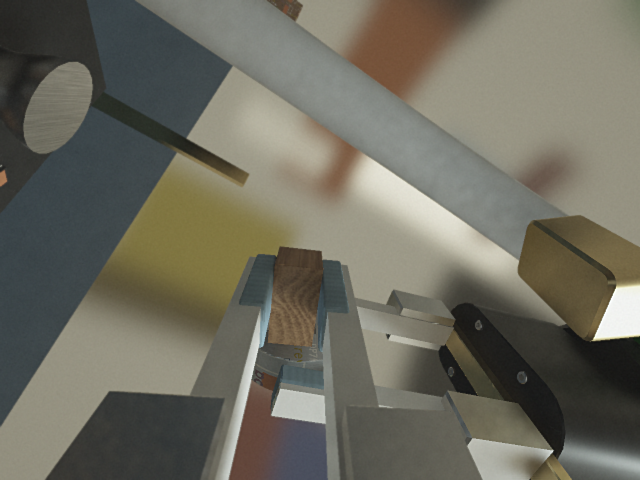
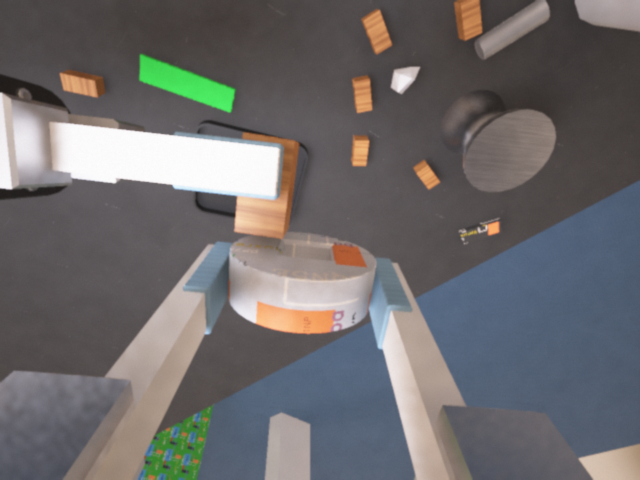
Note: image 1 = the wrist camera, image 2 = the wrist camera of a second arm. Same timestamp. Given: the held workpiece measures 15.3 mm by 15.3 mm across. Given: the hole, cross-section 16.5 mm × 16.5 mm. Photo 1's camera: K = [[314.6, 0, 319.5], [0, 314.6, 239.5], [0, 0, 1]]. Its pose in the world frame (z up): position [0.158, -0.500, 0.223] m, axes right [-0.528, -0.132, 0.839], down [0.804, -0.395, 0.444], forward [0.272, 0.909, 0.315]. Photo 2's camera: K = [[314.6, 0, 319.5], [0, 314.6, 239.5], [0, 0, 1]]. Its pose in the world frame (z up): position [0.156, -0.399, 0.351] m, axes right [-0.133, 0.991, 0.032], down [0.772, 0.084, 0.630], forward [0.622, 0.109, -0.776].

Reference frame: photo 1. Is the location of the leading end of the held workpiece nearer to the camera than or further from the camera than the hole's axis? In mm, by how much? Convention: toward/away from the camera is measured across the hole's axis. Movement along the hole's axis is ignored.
15.6 mm nearer
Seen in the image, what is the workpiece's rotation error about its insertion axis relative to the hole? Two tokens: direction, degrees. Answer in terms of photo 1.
clockwise 3
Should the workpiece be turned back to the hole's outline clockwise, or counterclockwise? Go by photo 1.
counterclockwise
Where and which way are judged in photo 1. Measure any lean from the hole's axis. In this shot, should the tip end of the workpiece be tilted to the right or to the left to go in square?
It should be tilted to the left.
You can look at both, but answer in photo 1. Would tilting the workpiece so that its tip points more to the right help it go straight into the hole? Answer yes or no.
no
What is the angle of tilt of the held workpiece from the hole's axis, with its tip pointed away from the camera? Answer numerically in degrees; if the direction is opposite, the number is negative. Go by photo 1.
-2
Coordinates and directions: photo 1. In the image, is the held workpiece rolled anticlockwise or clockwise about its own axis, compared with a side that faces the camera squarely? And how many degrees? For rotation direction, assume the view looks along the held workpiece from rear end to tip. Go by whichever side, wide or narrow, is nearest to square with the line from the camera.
1 degree anticlockwise
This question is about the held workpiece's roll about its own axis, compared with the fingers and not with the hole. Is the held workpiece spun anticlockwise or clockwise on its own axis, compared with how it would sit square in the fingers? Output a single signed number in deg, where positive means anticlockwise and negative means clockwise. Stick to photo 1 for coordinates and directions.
0
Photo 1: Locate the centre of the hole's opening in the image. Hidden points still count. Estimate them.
(291, 316)
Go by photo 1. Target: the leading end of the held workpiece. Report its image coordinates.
(291, 331)
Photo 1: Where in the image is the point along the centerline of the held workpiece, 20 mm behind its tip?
(296, 283)
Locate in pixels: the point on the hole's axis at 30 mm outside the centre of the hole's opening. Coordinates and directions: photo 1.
(301, 252)
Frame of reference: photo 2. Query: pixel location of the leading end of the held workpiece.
(263, 230)
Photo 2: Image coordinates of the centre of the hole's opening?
(307, 249)
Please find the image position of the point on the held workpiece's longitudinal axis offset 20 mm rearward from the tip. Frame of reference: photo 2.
(269, 170)
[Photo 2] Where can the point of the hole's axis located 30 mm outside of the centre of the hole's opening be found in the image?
(316, 159)
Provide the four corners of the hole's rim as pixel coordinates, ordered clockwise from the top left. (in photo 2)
(285, 240), (330, 244), (332, 259), (281, 254)
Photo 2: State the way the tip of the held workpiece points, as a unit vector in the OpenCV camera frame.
[-0.15, 0.96, 0.24]
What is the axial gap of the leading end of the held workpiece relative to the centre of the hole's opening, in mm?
4.8
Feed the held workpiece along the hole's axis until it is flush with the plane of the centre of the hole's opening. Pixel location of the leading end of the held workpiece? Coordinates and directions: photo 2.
(262, 243)
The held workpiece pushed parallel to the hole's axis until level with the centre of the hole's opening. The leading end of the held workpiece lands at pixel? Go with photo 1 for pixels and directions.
(289, 341)
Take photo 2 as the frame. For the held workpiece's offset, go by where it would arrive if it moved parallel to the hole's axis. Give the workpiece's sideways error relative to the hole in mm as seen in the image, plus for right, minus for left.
-15.5 mm
